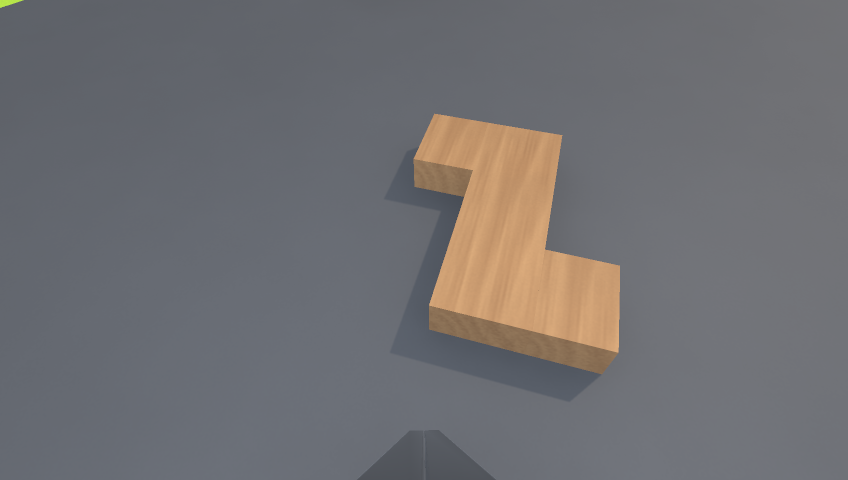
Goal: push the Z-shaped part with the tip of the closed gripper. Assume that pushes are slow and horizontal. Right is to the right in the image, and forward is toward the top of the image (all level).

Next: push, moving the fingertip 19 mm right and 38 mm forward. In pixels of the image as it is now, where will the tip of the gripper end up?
[491, 300]

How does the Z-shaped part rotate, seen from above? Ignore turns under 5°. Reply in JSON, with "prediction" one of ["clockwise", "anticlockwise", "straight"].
{"prediction": "straight"}
